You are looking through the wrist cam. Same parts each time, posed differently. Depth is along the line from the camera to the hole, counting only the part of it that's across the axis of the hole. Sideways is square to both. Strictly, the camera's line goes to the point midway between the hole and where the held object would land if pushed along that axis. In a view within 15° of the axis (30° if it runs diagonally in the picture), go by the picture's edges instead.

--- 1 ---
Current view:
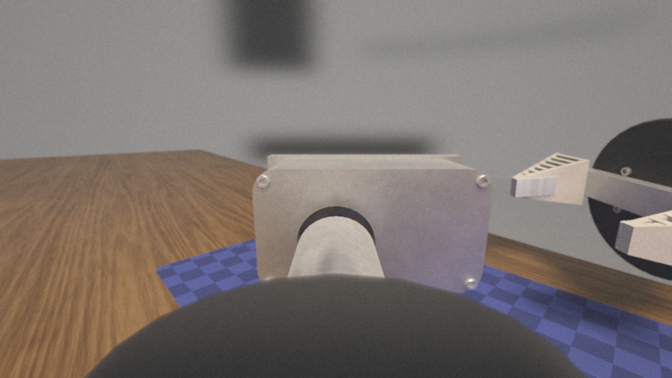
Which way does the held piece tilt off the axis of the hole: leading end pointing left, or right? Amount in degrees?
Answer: 0 deg

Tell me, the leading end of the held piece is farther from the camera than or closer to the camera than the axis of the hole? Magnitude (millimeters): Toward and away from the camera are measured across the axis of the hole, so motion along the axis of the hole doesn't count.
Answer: 0.0 mm

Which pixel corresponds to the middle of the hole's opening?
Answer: (335, 244)

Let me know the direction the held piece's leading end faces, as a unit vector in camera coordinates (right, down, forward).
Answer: [0.00, -0.22, 0.97]

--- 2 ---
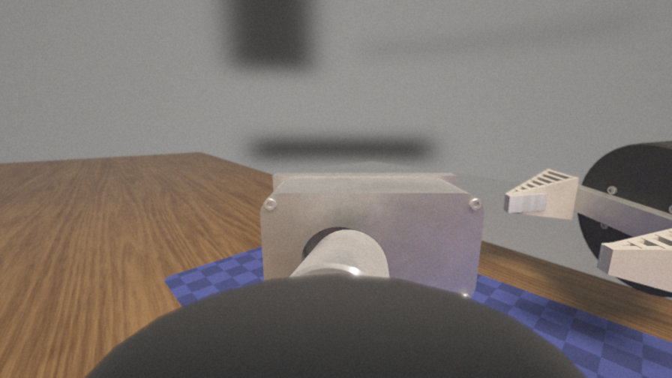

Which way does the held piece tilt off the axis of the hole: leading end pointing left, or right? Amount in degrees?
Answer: 7 deg right

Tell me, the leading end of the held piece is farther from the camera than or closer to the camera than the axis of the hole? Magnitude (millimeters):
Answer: 5.7 mm closer

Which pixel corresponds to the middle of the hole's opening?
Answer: (338, 261)

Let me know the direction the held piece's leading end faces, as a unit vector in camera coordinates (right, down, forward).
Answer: [0.13, -0.04, 0.99]

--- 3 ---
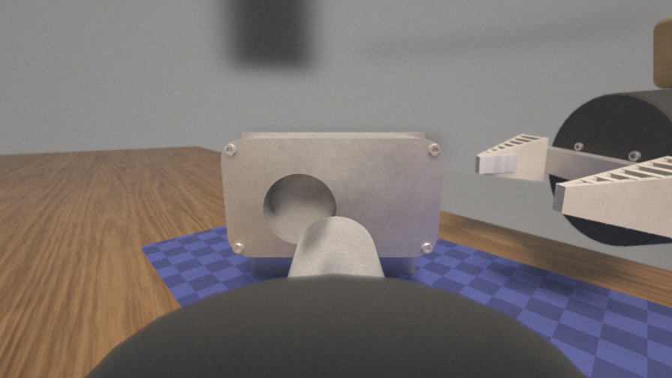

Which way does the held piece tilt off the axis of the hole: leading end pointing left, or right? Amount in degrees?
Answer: 0 deg

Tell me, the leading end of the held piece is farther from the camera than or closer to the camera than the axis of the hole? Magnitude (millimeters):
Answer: 9.5 mm farther

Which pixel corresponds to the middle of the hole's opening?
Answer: (299, 210)

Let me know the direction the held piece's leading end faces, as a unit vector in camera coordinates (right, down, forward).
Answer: [0.00, -0.22, 0.97]

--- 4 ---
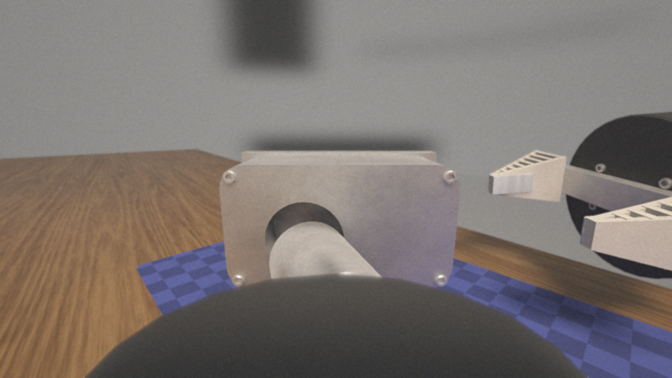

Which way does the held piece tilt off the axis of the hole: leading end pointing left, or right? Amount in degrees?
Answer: 15 deg left

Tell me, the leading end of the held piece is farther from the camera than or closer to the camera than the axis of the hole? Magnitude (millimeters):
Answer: 3.3 mm farther

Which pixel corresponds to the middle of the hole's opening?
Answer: (304, 240)

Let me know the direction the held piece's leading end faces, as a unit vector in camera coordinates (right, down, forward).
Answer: [-0.28, -0.15, 0.95]

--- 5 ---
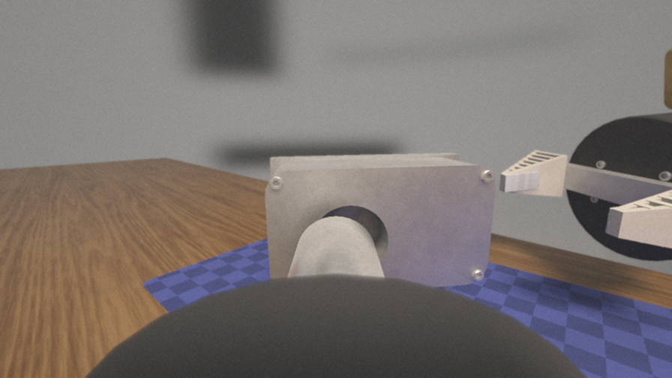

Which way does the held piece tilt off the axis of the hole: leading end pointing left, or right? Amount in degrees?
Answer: 6 deg right

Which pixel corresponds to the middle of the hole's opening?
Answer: (349, 243)

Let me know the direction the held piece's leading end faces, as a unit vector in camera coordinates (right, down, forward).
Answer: [0.00, -0.22, 0.97]

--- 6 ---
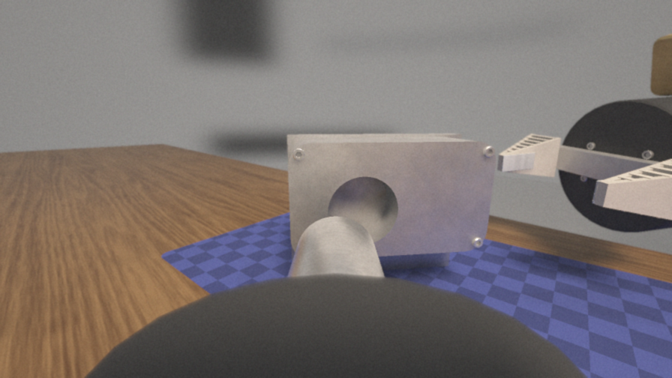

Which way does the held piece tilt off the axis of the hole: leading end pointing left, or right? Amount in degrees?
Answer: 6 deg right

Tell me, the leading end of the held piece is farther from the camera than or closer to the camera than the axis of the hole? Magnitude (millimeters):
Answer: 2.4 mm farther

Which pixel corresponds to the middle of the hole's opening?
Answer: (363, 211)

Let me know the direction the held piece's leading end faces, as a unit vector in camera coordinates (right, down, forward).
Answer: [0.00, -0.22, 0.97]

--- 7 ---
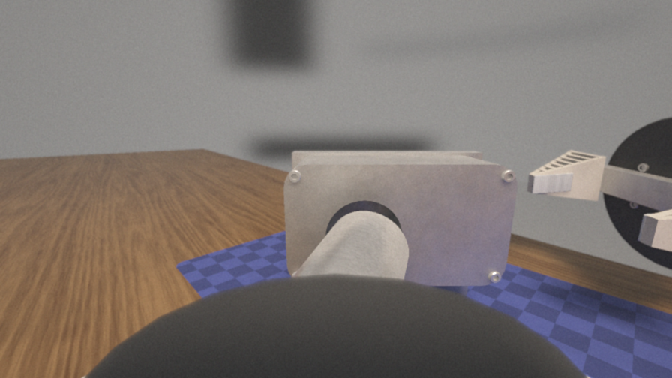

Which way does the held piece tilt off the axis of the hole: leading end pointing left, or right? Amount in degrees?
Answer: 21 deg right

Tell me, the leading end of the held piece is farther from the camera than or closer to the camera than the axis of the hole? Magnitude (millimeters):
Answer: 2.2 mm closer

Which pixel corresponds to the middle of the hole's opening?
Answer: (363, 237)

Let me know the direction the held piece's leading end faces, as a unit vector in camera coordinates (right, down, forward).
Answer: [0.34, -0.31, 0.89]
